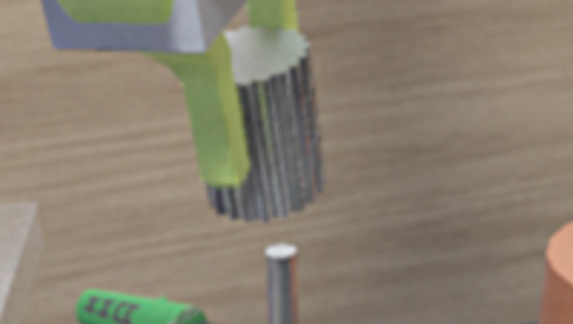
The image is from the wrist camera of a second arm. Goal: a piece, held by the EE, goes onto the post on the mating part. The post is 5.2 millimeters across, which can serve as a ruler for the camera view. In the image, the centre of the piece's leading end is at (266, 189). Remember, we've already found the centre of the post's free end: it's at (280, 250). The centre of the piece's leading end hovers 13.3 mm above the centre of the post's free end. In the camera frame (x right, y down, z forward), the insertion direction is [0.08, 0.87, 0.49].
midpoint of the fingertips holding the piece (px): (257, 142)
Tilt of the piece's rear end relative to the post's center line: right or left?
left
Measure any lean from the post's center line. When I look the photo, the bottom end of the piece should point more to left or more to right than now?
left
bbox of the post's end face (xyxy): [265, 245, 295, 256]
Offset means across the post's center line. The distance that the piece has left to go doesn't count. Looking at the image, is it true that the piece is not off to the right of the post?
Yes
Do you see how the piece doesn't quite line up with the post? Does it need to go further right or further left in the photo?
It needs to go further right.
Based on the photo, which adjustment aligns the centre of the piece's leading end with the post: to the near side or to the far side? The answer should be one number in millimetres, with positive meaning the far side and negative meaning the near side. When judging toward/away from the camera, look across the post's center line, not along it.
6.7
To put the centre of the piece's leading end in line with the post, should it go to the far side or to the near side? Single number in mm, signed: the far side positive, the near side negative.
6.7
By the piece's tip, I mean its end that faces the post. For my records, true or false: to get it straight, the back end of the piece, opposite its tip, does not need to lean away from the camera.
False
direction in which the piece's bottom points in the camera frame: [0.19, 0.74, 0.65]
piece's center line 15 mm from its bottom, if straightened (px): (262, 97)
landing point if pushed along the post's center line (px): (269, 266)
